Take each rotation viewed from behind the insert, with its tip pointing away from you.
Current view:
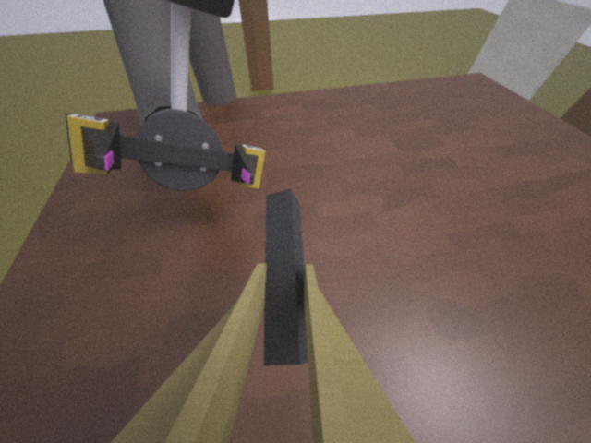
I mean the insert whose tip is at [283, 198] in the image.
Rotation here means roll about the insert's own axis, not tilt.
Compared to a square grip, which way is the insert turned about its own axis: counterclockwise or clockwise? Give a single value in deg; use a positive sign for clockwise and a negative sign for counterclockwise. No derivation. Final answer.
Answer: -19.6

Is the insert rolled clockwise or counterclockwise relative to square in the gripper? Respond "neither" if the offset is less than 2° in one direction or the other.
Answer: counterclockwise
